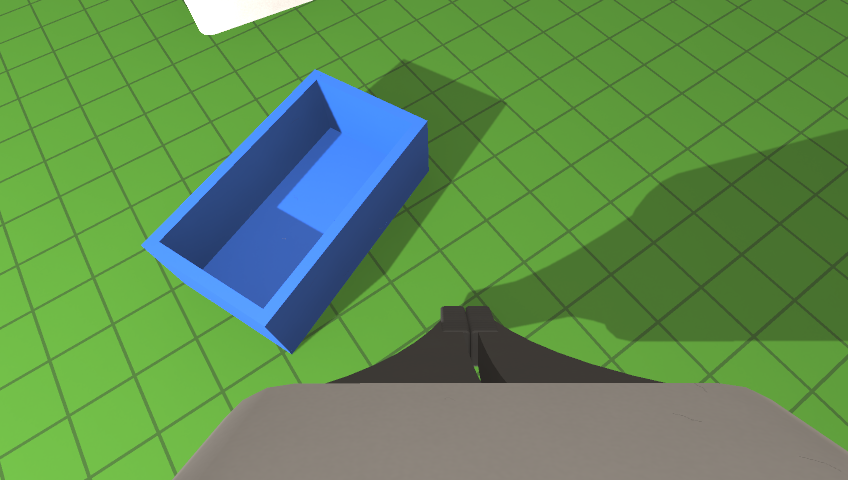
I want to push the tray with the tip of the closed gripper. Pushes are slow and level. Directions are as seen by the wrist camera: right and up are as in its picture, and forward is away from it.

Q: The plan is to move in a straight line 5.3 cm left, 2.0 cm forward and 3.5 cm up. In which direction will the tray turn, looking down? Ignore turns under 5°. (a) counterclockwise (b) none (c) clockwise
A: b
